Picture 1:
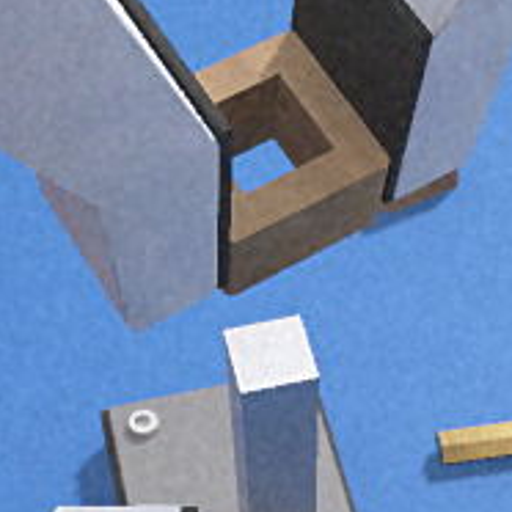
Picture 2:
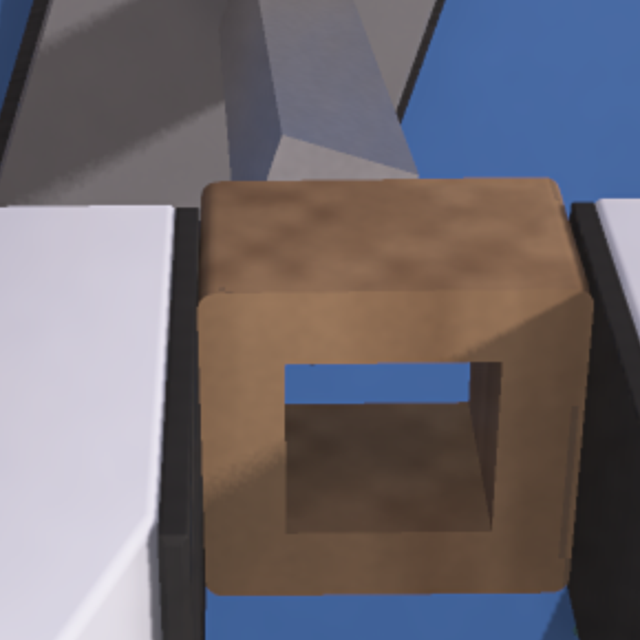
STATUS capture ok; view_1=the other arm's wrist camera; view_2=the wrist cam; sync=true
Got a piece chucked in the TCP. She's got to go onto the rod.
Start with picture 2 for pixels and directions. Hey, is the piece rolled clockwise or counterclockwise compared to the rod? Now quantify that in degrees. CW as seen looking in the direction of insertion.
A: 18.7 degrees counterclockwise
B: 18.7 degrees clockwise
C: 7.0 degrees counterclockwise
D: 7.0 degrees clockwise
A
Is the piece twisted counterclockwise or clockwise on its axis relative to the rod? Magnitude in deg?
18.7 degrees counterclockwise
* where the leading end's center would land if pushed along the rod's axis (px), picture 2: (339, 178)
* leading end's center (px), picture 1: (257, 194)
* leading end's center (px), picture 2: (376, 325)
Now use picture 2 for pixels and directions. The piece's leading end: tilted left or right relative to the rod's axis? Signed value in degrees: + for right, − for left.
4.0
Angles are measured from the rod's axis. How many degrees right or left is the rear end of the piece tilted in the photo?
4.0° left.
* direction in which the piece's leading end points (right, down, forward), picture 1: [-0.07, 0.37, 0.93]
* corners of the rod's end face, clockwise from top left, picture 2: (282, 134), (419, 175), (372, 302), (237, 264)
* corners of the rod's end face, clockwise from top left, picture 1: (223, 330), (299, 315), (319, 376), (240, 393)
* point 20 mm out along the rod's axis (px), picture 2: (355, 347)
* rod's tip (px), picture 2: (327, 220)
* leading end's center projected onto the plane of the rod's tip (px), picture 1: (263, 334)
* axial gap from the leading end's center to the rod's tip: 23.5 mm
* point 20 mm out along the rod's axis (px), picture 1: (266, 238)
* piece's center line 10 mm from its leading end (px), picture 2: (390, 443)
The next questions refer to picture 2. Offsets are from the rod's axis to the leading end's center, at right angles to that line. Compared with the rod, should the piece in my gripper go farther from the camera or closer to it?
It should go farther from the camera.
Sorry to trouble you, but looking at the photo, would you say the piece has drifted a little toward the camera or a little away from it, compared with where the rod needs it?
toward
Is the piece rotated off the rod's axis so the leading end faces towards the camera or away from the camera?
towards
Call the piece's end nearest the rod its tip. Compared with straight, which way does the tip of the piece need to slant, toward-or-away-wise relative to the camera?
Away from the camera
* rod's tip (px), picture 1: (270, 353)
